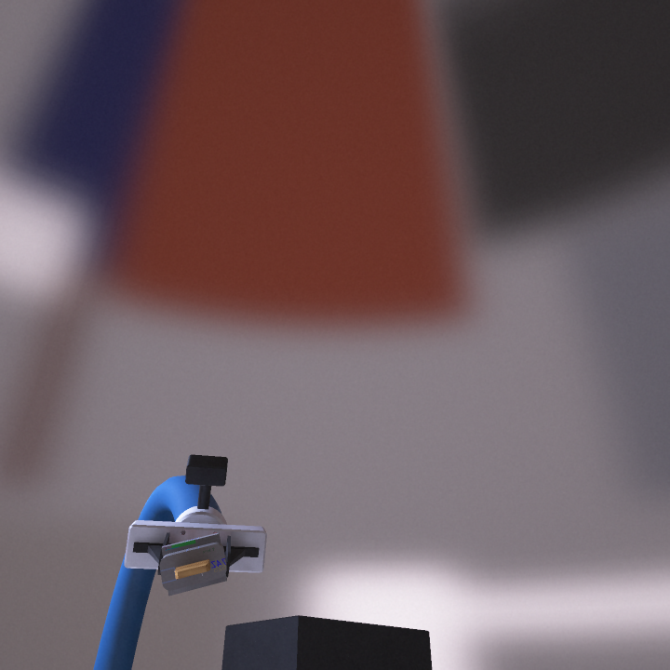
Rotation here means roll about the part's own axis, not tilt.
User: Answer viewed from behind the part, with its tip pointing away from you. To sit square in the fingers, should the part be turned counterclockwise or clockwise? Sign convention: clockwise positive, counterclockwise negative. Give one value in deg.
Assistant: -16
